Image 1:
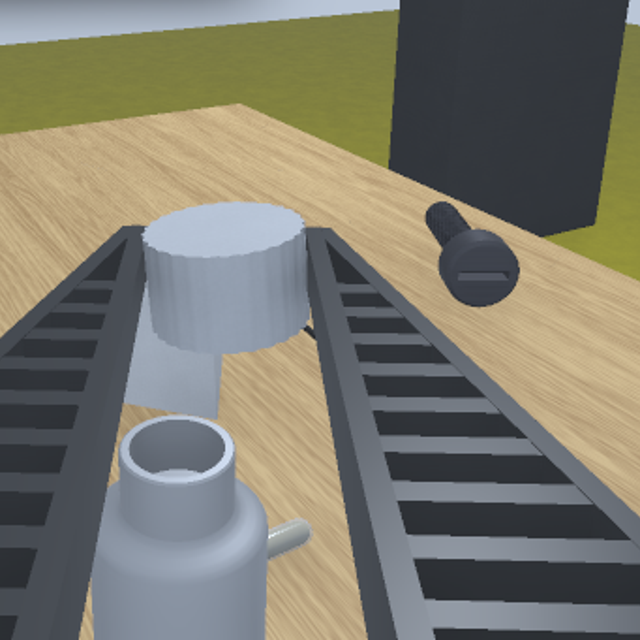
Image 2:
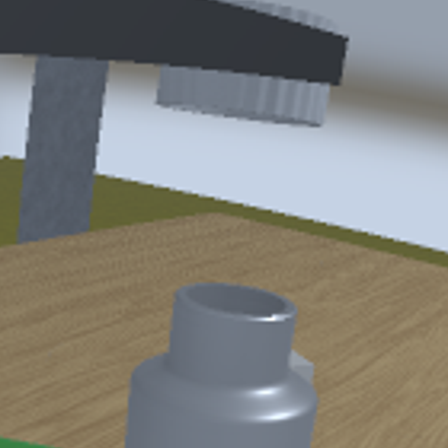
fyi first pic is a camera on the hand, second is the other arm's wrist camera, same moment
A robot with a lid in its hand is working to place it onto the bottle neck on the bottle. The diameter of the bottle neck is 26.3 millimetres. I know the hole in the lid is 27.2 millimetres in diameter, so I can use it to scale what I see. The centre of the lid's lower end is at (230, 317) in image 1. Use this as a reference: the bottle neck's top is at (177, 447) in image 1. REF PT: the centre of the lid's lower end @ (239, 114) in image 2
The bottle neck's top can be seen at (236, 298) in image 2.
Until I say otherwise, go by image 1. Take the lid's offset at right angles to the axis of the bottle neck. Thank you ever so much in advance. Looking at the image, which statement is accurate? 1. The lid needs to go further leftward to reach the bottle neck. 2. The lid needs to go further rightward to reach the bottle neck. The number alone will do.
1

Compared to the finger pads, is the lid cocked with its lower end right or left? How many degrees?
right, 5°

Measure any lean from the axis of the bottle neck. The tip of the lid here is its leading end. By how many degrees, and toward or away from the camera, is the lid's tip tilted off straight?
3 degrees, toward the camera.

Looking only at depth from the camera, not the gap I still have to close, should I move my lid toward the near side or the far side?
Toward the far side.

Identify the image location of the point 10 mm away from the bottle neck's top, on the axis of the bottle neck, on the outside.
(176, 408)

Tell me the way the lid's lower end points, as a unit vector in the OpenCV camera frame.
[0.09, 0.95, 0.29]

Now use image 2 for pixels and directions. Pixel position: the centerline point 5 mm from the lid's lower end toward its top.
(243, 88)

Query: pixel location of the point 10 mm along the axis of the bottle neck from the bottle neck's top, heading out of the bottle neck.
(243, 253)

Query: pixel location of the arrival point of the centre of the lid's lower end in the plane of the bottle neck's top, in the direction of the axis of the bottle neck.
(210, 318)

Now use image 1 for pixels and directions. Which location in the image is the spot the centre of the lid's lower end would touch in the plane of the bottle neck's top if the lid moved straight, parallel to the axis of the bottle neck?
(228, 486)

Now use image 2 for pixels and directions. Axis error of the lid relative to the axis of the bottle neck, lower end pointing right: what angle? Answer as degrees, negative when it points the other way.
1

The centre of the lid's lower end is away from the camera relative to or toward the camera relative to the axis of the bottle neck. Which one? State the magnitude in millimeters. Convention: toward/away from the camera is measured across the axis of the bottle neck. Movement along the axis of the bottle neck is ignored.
toward, 17 mm
